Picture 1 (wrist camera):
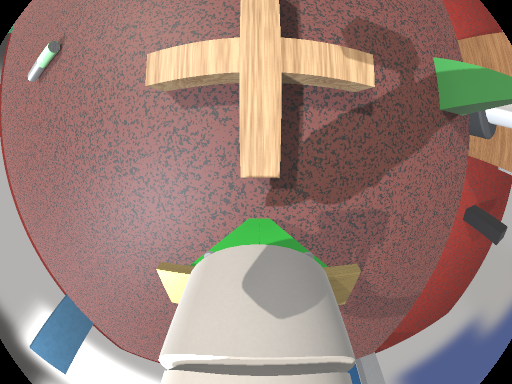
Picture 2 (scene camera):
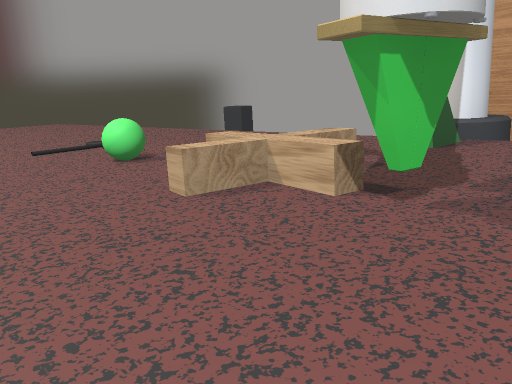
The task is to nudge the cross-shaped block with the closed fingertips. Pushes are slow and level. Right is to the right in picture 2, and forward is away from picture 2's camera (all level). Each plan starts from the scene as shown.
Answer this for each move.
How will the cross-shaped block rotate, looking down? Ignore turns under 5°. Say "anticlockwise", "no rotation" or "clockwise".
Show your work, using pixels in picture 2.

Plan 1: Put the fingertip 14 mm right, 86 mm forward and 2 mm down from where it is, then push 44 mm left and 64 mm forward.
Center of mass: (271, 156)
Path: (382, 150) to (305, 143)
Looking along the push, its line passes 60 mm right of the center of mass.
Pushing on the right turns it counterclockwise.
Answer: anticlockwise

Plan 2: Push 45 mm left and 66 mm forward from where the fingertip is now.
Center of mass: (271, 156)
Path: (404, 169) to (296, 155)
The line of the push goes through the center of mass.
That leaves almost no lever to turn it.
Answer: no rotation

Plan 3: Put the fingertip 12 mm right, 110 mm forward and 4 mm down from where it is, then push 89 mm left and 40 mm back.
Center of mass: (271, 156)
Path: (369, 148) to (245, 163)
Looking along the push, its line passes 10 mm left of the center of mass.
Pushing on the left turns it clockwise.
Answer: clockwise

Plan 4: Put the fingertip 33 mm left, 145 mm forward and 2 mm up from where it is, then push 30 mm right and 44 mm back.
Center of mass: (271, 156)
Path: (302, 138) to (352, 142)
Looking along the push, its line passes 54 mm left of the center of mass.
Pushing on the left turns it clockwise.
Answer: clockwise

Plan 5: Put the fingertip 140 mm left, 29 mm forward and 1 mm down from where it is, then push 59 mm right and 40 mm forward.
Center of mass: (271, 156)
Path: (127, 175) to (239, 159)
Looking along the push, its line passes 4 mm right of the center of mass.
That leaves almost no lever to turn it.
Answer: no rotation
